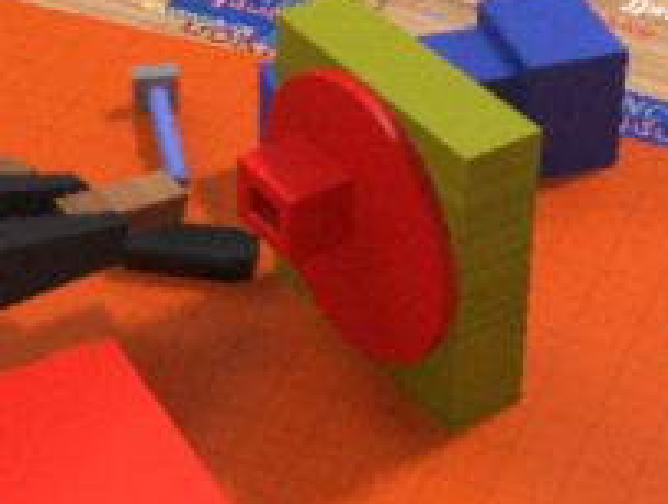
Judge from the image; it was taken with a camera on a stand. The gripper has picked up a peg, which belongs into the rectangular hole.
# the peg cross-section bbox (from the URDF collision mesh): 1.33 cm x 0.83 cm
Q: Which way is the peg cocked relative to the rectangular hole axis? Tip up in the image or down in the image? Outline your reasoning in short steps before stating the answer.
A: Tip at (174, 194)
10 mm back along its center line: (142, 203)
If it were straight, that would be at (143, 205)
The difference has a component of 2.8 px up in the image
At about 3.66 px/mm, that's 2.8 / 3.66 = 0.8 mm
Its tail end leans asin(0.8 / 10) = 5° that way, so its tip points down in the image
Answer: Down

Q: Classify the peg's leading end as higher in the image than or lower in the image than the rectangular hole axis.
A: Higher

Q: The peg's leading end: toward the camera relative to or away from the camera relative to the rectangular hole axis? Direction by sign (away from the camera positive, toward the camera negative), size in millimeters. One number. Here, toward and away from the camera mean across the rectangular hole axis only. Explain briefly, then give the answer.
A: Tip at (174, 194), rectangular hole at (263, 210)
Gap along the axis ≈ 3.9 mm
Pushed straight in, it lands at (186, 189)
Its miss has a component of 63.7 px away from the camera
Scale that way ≈ 1.6 px/mm
Offset = 63.7 / 1.6 = 39.8 mm
Answer: 39.8

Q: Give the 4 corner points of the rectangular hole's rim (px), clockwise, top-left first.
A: (248, 184), (277, 210), (277, 237), (249, 211)

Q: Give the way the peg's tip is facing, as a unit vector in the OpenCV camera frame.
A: [0.87, -0.23, 0.43]

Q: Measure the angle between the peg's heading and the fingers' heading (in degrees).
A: 10
